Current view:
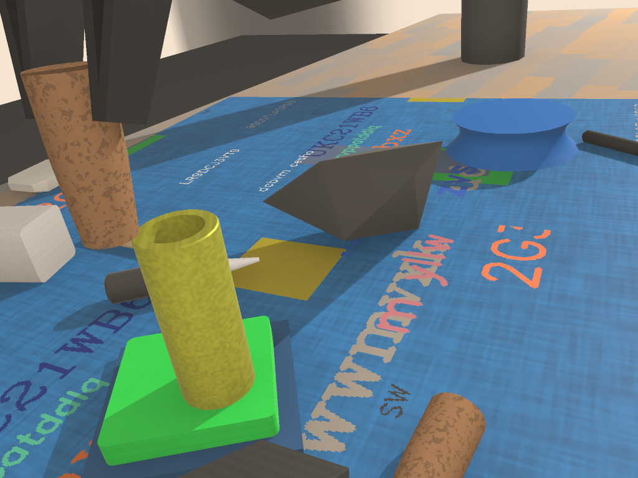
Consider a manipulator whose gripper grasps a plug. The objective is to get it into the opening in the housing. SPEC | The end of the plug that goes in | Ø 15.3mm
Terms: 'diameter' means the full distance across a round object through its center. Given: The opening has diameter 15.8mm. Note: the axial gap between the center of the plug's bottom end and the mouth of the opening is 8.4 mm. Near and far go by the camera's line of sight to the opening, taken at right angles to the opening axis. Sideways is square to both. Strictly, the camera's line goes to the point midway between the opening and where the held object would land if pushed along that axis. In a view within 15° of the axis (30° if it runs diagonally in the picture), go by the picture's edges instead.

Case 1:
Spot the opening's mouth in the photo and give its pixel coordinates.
(175, 228)

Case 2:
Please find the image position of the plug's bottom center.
(111, 236)

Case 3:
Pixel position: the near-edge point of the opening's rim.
(180, 240)

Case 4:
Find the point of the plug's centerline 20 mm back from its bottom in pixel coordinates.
(88, 151)

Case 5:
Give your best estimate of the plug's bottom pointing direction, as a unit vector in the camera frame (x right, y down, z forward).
[0.07, 0.89, 0.44]

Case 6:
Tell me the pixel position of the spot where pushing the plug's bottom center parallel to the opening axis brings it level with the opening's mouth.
(122, 267)

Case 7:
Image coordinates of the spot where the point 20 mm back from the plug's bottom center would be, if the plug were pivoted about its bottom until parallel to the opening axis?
(82, 153)

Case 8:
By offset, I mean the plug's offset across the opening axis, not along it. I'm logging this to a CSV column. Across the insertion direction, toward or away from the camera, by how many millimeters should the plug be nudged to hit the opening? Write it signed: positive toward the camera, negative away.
-13.1

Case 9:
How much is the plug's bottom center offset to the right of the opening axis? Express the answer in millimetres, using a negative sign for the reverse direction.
-14.7

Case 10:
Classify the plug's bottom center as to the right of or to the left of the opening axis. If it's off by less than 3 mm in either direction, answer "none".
left

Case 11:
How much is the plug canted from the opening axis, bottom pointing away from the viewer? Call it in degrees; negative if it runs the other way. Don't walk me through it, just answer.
-1.7

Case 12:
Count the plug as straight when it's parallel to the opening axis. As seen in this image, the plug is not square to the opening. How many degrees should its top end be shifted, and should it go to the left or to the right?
3.5 degrees, to the left
